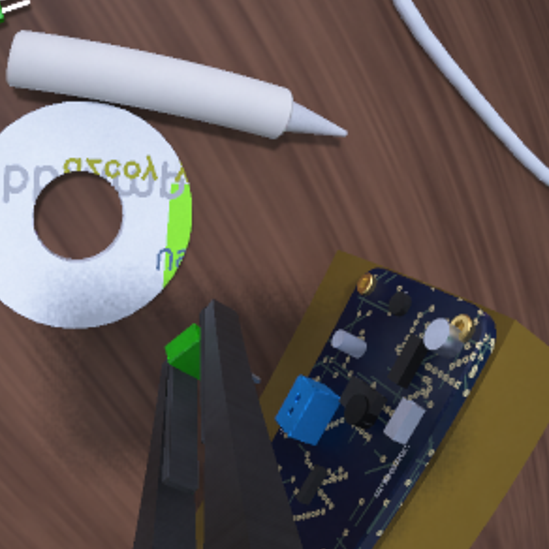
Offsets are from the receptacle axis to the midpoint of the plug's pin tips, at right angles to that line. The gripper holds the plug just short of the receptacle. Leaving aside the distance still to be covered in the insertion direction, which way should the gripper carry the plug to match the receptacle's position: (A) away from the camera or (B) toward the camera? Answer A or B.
B
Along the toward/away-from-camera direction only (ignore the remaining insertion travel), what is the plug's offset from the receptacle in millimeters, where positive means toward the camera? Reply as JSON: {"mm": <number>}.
{"mm": -1.3}
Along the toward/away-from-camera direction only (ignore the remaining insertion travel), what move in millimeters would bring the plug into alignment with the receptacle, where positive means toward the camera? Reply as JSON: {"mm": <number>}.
{"mm": 1.3}
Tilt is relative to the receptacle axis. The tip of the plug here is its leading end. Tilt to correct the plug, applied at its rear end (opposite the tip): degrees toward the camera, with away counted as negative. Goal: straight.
-22°
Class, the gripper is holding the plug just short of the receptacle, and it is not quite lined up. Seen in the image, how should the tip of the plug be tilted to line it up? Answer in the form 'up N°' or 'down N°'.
up 6°
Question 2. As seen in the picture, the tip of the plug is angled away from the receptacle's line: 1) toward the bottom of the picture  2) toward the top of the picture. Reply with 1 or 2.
1
